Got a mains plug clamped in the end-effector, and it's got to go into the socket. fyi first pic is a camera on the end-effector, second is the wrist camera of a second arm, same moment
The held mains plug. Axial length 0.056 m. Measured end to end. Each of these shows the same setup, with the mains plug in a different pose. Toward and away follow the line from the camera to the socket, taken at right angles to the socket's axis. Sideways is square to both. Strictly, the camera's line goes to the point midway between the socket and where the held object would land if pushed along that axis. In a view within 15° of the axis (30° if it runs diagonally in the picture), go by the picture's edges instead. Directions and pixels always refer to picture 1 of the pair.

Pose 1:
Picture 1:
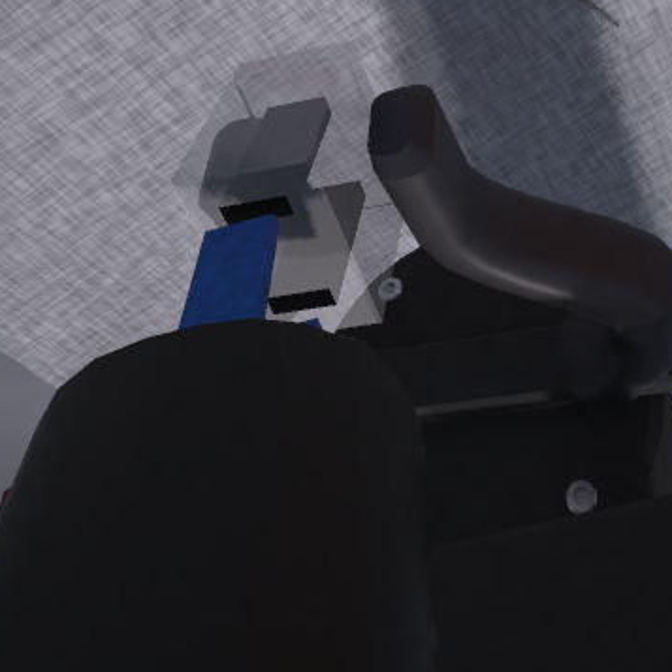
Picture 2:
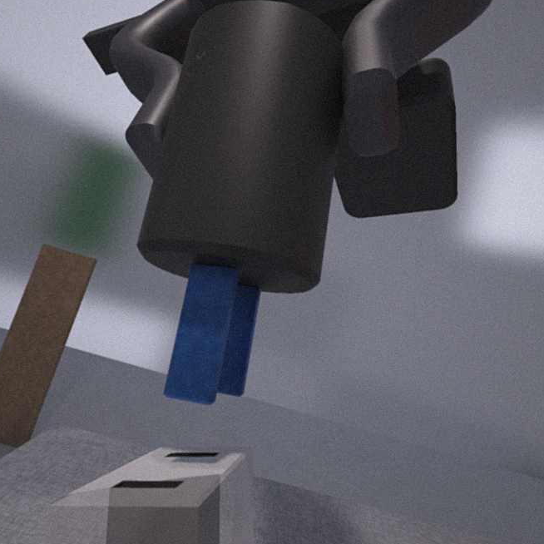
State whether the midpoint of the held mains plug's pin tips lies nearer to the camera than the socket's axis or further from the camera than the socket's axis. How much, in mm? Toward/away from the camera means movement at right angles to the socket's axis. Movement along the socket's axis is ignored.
5.2 mm nearer
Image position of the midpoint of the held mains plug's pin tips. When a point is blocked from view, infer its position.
(266, 279)
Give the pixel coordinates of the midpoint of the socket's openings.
(279, 257)
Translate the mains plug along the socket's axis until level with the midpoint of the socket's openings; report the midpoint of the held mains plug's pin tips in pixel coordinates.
(288, 220)
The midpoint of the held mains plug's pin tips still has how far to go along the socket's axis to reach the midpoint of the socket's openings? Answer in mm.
7.8 mm

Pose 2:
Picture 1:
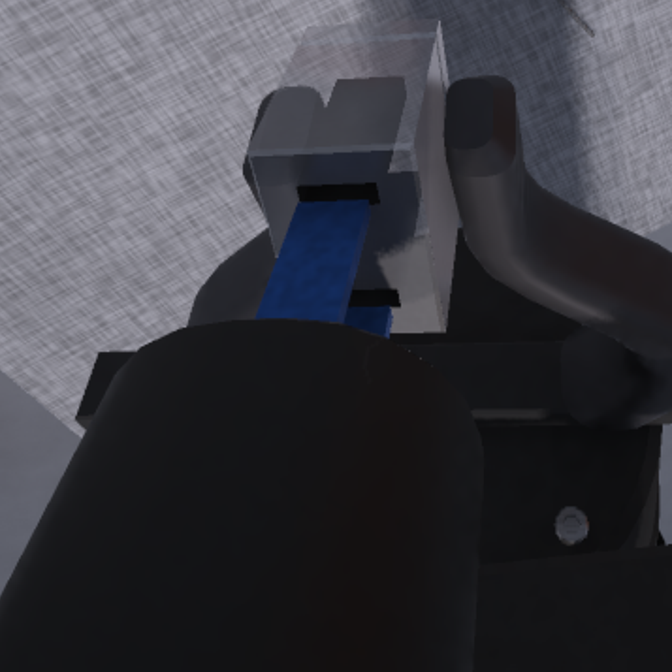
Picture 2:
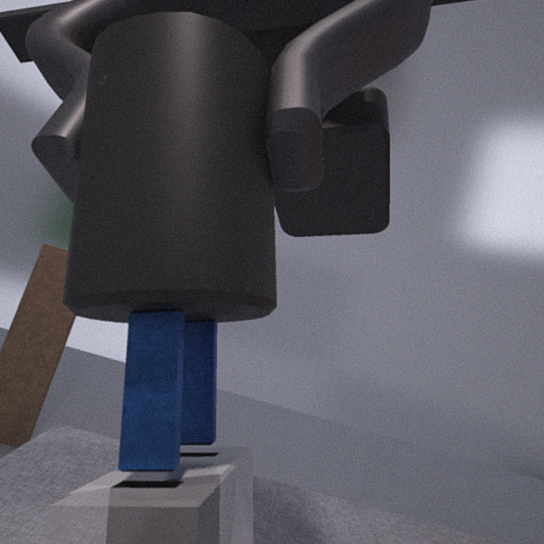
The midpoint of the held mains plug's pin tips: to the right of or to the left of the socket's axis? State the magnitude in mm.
0.0 mm
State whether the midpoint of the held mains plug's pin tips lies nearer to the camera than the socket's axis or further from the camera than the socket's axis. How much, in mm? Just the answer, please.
0.0 mm
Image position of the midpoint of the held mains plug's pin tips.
(347, 259)
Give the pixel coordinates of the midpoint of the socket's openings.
(350, 249)
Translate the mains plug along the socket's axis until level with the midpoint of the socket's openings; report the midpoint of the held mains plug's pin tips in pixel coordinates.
(350, 249)
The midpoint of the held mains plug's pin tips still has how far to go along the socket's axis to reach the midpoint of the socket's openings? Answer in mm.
1.3 mm

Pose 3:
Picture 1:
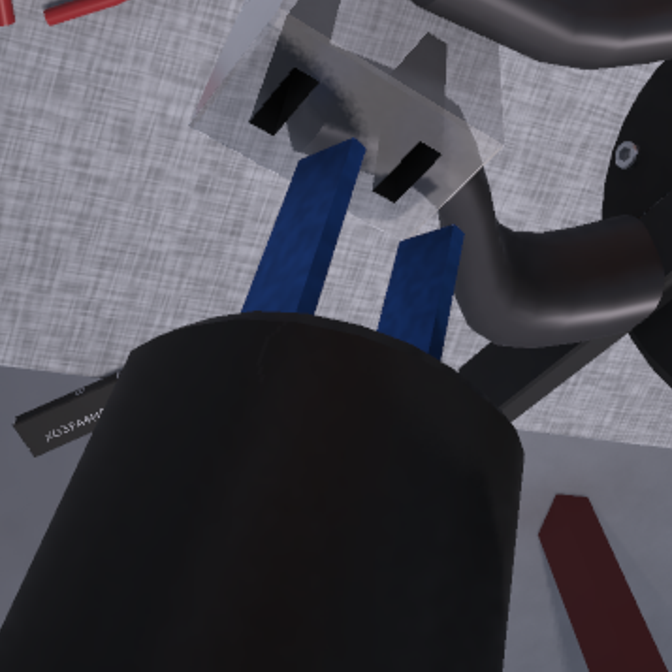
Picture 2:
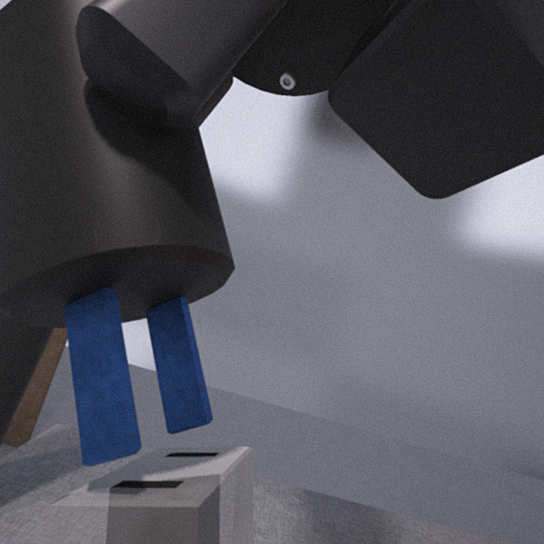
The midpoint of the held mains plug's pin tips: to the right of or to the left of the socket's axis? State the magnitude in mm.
3.9 mm right
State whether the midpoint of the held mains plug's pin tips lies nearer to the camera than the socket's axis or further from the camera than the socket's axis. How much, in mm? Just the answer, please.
2.2 mm further
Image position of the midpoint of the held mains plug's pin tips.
(384, 193)
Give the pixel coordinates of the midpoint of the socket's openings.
(347, 138)
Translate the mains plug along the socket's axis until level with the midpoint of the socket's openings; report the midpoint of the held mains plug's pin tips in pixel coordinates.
(388, 163)
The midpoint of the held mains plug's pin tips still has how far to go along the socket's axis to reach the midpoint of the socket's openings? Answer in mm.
3.7 mm
